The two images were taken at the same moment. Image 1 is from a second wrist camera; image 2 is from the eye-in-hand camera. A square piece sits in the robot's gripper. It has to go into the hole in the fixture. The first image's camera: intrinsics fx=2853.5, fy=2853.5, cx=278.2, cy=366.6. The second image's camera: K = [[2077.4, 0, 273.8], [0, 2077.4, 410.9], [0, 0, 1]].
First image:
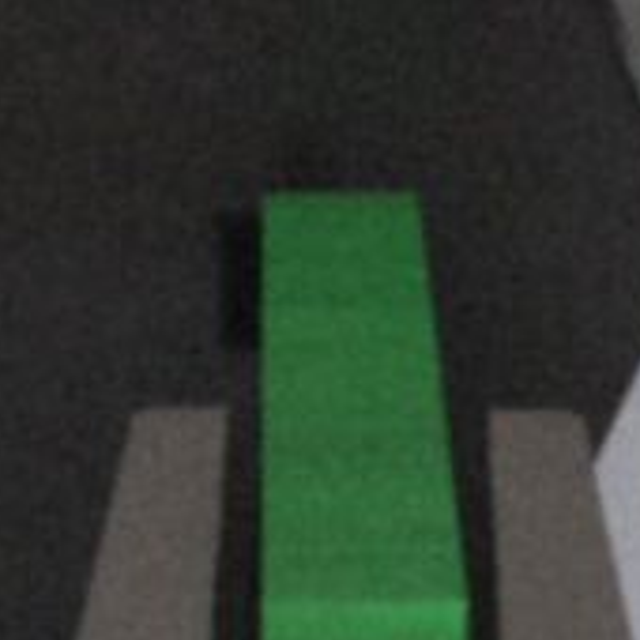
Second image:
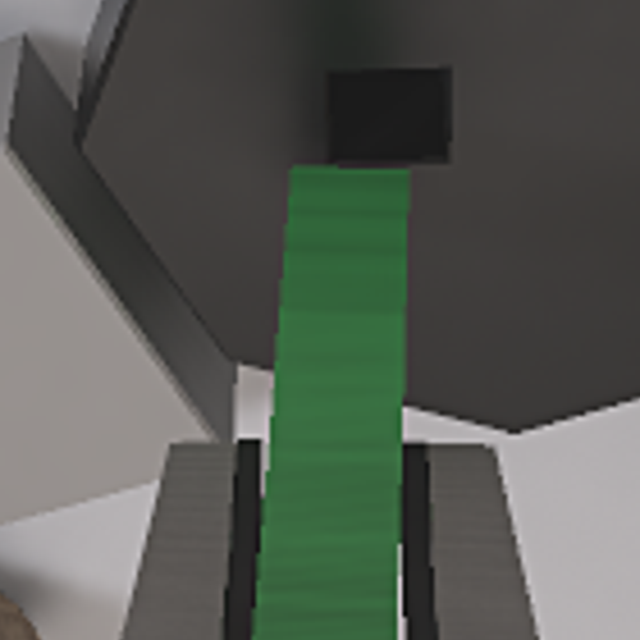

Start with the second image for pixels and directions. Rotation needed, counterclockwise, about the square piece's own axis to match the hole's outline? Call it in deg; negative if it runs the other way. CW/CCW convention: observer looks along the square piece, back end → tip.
2
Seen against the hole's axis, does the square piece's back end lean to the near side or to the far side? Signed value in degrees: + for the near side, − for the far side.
1
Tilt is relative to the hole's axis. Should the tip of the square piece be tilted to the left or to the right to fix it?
The tip should be tilted to the left.
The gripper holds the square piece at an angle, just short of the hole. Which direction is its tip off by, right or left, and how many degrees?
Right, 2 degrees
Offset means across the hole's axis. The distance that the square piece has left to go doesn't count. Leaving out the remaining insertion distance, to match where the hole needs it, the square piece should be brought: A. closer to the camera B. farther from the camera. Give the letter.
A
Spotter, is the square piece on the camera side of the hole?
No
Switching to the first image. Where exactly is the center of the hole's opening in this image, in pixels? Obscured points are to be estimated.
(292, 284)
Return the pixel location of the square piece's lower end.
(339, 264)
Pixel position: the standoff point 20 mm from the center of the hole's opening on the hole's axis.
(283, 398)
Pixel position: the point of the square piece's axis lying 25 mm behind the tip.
(348, 419)
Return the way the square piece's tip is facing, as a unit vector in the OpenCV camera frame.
[0.00, -0.44, 0.90]
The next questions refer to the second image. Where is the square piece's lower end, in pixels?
(349, 212)
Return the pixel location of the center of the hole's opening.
(388, 118)
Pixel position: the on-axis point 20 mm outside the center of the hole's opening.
(392, 260)
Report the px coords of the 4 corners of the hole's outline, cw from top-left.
(328, 74), (447, 70), (446, 161), (332, 164)
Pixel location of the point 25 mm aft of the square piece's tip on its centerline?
(339, 400)
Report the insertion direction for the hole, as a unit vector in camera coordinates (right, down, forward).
[0.02, -0.74, 0.67]
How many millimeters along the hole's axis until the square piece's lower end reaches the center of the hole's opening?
7.9 mm
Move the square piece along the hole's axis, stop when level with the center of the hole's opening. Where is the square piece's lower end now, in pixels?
(349, 158)
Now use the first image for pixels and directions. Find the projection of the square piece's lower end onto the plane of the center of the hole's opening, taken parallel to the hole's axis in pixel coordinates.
(341, 223)
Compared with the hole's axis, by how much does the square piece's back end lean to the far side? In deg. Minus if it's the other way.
1
